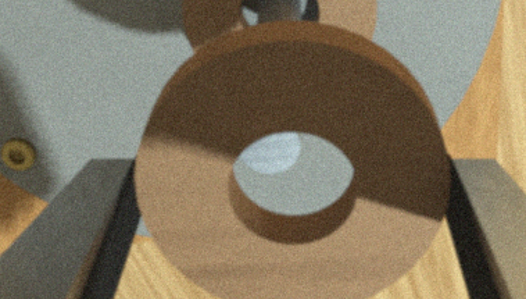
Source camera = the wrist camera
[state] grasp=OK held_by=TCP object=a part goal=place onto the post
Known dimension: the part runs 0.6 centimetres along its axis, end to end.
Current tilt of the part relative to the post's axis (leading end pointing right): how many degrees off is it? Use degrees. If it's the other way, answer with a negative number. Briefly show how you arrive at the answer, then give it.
Leading end at (293, 163)
10 mm back along its center line: (292, 207)
If it were straight, that would be at (292, 207)
The difference has a component of 0.5 px left
At about 9.35 px/mm, that's 0.5 / 9.35 = 0.1 mm
Its tail end leans asin(0.1 / 10) = 1° that way, so its leading end points right
Answer: 1
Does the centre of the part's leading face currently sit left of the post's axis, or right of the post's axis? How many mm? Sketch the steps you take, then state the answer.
Leading end at (293, 163), post at (269, 146)
Gap along the axis ≈ 4.9 mm
Pushed straight on, it lands at (293, 144)
Its miss has a component of 24.5 px right
Scale that way ≈ 8.13 px/mm
Offset = 24.5 / 8.13 = 3.0 mm
Answer: right, 3.0 mm
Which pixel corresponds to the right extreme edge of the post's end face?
(300, 148)
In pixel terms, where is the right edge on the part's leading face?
(440, 170)
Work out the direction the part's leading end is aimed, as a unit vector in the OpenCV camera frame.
[0.01, -0.51, 0.86]
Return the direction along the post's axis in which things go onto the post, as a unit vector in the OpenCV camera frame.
[0.00, -0.50, 0.86]
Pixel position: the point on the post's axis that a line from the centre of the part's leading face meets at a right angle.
(267, 165)
